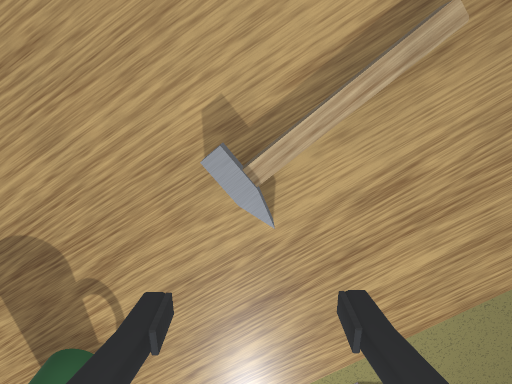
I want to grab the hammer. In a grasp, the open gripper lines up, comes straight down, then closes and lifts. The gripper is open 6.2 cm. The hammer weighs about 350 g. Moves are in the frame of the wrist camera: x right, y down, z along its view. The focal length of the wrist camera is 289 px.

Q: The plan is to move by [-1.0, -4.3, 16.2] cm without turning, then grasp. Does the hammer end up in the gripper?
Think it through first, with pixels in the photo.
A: Open fingertips: [212, 190] and [278, 189]
Their height above the table: 1.1 cm
Way in: clear.
The fingers overlap it by 1.2 cm from their tips.
Width at the pads: 3.3 cm
Once gripped, the pads press on it about 10° from head-on.
Weight: about 350 g
Center of mass: [251, 171], 1.9 cm horizontally from the middle of where it's gripped
The pads can hold that.
Answer: Yes.

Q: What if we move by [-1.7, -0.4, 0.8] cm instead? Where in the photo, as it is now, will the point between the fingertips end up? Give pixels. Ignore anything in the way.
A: [213, 283]

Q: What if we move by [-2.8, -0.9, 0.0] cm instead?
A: [180, 278]

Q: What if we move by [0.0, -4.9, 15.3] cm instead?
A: [255, 183]

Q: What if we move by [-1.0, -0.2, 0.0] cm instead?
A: [230, 297]
